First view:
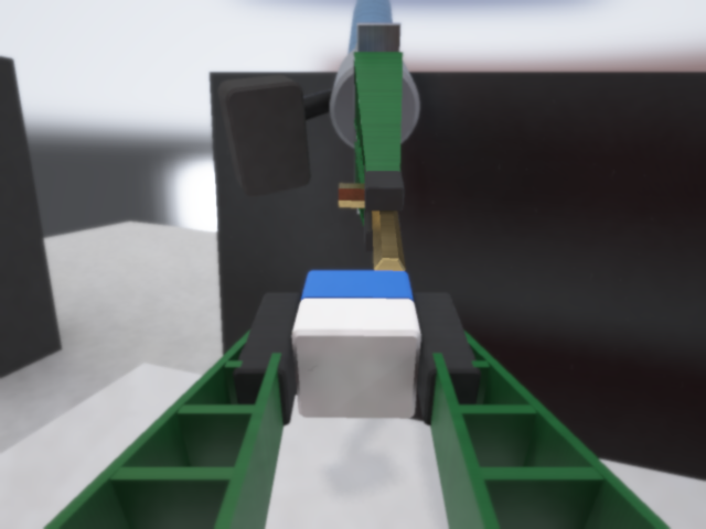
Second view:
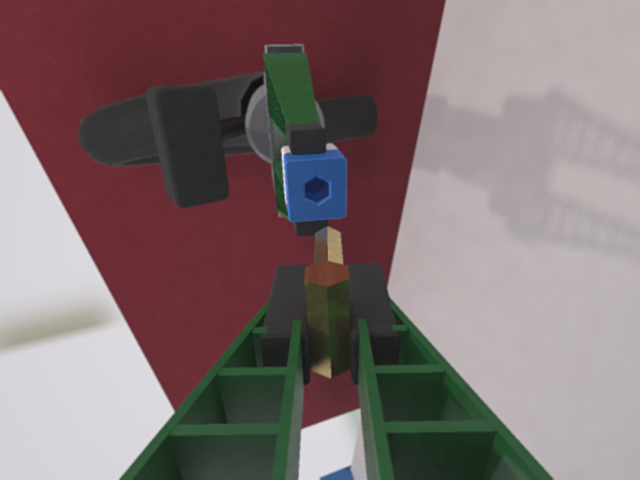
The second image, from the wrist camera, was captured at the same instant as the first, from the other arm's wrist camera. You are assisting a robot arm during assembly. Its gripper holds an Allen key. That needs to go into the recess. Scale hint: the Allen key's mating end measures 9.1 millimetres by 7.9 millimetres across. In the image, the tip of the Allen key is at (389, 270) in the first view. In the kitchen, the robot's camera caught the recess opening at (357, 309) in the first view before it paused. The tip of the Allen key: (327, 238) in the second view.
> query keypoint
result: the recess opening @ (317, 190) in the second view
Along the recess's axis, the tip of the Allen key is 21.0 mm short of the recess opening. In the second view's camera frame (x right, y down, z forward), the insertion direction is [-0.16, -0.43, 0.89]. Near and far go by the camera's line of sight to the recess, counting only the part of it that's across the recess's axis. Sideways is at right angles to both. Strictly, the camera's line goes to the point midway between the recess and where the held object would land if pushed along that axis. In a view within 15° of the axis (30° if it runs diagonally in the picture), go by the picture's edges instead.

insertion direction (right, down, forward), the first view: [-0.01, 0.44, -0.90]
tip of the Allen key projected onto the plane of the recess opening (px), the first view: (395, 310)
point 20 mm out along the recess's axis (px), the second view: (326, 211)
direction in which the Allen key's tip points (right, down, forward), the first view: [-0.01, 0.58, -0.82]
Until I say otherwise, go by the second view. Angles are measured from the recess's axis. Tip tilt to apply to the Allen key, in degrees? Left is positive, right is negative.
+9°
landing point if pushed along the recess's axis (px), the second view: (318, 213)
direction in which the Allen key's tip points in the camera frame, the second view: [0.00, -0.44, 0.90]
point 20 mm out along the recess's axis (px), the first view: (358, 271)
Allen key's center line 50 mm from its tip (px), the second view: (330, 350)
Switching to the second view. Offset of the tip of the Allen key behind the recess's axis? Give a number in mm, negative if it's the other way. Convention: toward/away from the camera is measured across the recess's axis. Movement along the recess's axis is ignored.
8.5
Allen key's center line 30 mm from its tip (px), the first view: (385, 219)
